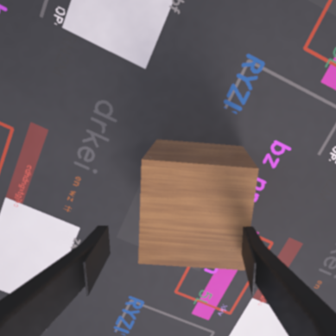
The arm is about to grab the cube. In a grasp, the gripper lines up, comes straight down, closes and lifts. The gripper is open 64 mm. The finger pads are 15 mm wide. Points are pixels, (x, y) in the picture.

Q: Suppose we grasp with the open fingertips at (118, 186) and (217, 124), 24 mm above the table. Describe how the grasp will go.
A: It slips out as the fingers close.
